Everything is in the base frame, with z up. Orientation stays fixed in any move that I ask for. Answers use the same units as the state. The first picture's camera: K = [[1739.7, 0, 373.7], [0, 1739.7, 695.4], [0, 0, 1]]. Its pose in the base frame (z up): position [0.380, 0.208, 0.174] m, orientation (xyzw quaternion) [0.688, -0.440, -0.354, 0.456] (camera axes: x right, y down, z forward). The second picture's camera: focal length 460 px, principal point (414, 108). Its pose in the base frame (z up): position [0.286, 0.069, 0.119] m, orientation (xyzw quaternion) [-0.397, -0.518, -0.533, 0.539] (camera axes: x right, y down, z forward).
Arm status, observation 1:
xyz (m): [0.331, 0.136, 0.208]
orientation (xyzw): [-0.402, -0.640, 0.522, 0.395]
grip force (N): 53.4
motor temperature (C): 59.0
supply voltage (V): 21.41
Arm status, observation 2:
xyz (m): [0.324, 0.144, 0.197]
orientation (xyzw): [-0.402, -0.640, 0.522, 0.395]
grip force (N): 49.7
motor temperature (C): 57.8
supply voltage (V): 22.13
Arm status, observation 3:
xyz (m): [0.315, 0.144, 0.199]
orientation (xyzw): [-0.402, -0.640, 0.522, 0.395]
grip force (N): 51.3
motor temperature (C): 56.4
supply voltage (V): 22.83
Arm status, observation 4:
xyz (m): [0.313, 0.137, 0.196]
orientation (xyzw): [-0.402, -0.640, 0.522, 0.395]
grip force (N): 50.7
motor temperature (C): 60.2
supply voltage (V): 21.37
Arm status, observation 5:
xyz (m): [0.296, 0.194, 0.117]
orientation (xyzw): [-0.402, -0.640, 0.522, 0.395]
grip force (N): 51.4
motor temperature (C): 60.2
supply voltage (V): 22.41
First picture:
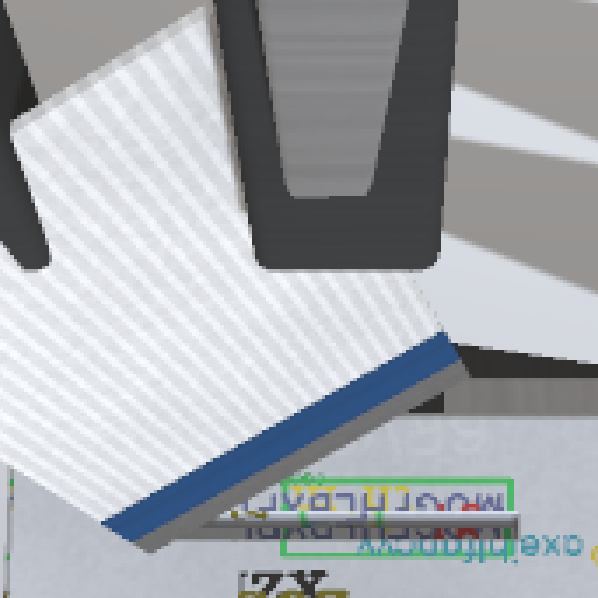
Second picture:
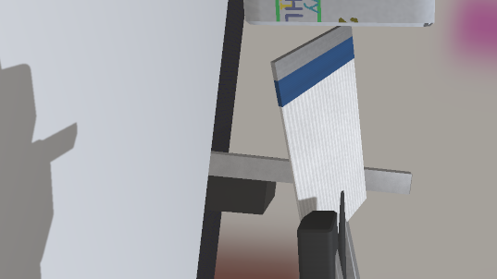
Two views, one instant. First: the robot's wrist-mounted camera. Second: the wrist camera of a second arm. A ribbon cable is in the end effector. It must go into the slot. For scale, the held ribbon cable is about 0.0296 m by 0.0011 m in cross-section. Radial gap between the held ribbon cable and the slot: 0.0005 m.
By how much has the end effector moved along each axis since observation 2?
[-0.028, 0.050, -0.080]

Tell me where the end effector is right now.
[0.296, 0.194, 0.117]

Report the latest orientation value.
[-0.402, -0.640, 0.522, 0.395]

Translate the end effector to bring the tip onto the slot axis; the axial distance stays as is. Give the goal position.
[0.296, 0.191, 0.121]
